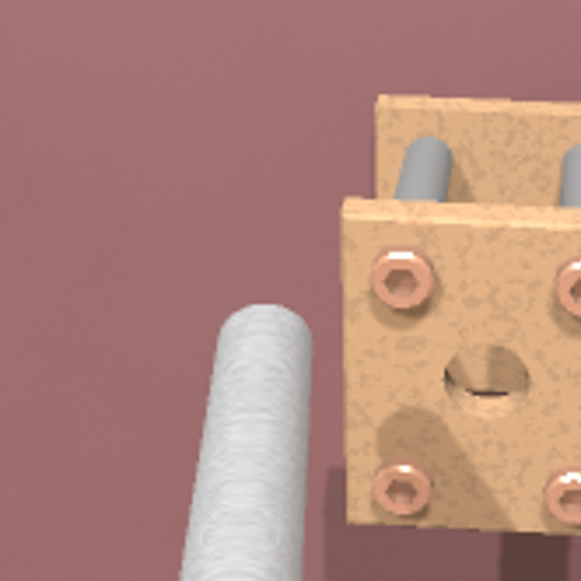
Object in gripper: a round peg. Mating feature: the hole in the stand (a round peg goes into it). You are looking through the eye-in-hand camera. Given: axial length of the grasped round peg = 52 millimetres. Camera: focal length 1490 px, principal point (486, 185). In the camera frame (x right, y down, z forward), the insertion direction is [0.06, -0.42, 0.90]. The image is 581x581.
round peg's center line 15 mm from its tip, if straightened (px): (223, 459)
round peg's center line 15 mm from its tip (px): (253, 458)
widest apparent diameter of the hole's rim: 87 px
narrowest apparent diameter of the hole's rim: 73 px
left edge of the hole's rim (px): (444, 372)
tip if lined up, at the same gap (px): (475, 494)
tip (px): (265, 345)
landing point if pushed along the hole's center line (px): (302, 245)

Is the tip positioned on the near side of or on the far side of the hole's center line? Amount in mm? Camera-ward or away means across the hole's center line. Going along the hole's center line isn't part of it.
9.7 mm to the near side

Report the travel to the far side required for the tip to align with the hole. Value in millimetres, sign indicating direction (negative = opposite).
9.7
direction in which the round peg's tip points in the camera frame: [-0.08, -0.42, 0.91]

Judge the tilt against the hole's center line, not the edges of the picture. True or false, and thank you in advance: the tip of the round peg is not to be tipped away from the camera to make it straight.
True
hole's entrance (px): (486, 381)
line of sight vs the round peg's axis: 31°

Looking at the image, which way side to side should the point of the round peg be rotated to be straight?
Right
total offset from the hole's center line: 21.1 mm
